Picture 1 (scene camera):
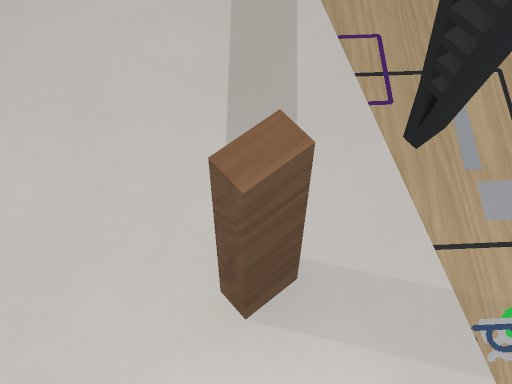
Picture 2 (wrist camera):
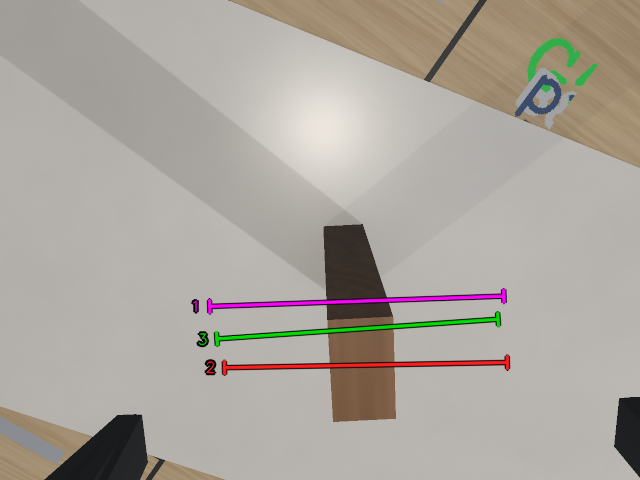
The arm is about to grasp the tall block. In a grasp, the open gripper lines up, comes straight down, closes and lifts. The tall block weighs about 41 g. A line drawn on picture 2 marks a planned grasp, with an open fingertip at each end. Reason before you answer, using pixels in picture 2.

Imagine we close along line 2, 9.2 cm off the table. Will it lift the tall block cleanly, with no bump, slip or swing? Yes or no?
Open fingertips: [224, 367] and [507, 362]
Way in: clear.
The fingers overlap it by 2.2 cm from their tips.
Width at the pads: 1.8 cm
Once gripped, the pads press on it head-on.
Weight: about 41 g
Center of mass: [351, 300], 1.0 cm horizontally from the middle of where it's gripped
The pads can hold that.
Answer: Yes
